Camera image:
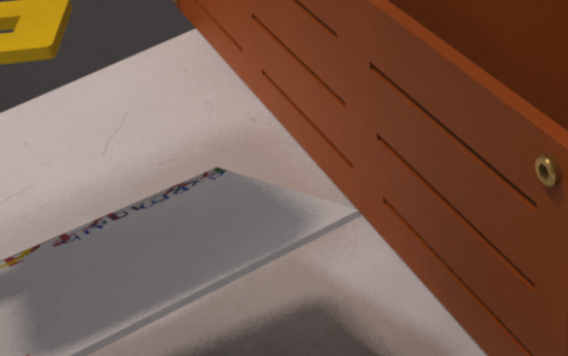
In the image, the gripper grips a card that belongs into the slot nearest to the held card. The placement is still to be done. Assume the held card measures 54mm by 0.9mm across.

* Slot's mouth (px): [442, 128]
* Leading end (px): [278, 187]
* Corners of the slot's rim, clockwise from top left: [370, 62], [534, 201], [534, 211], [371, 70]
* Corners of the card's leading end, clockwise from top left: [220, 167], [354, 208], [357, 214], [222, 172]
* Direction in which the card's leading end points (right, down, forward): [0.76, -0.41, 0.51]
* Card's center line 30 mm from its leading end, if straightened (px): [79, 257]
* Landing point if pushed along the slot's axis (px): [443, 129]
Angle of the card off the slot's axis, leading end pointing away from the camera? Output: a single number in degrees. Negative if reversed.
4.7
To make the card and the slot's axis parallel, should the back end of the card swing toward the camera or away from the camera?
Away
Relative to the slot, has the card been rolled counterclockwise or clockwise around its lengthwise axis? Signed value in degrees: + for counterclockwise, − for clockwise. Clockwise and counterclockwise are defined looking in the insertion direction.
21.0
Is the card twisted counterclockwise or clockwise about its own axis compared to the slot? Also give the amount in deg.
Counterclockwise, 21.0°
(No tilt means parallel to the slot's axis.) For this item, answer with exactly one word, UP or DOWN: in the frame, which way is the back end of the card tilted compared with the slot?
DOWN
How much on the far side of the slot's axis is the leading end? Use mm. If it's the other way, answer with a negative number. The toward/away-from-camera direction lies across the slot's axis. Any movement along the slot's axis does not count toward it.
0.2
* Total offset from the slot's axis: 0.4 mm
